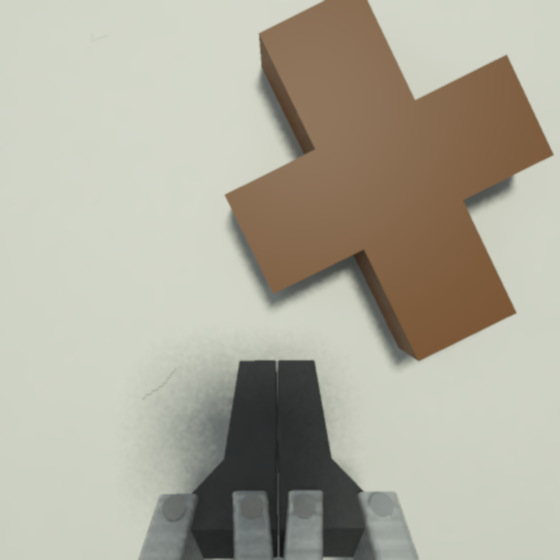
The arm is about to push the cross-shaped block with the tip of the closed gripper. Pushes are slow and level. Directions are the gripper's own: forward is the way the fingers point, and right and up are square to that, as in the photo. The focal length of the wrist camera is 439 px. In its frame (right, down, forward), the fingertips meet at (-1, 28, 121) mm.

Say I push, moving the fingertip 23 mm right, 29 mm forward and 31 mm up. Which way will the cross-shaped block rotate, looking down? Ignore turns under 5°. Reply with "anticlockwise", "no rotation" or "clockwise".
no rotation
